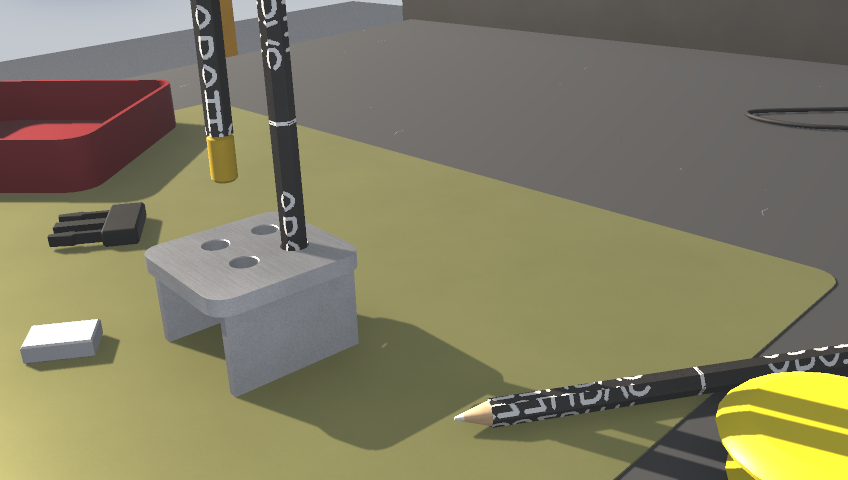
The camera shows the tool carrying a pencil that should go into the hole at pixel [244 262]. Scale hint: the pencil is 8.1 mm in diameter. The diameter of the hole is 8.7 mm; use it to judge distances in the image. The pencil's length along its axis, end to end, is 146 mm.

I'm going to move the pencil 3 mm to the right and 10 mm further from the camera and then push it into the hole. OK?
No. That move goes the wrong way. Shift the pencil 3 mm to the right and 10 mm nearer to the camera. Then slide it straight in.
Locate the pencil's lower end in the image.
[225, 180]
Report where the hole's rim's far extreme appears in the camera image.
[243, 256]
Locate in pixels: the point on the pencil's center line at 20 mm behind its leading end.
[217, 116]
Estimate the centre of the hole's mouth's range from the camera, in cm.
26.4 cm
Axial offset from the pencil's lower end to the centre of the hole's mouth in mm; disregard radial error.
23 mm
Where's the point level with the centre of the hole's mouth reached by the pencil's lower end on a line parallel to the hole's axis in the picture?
[233, 250]
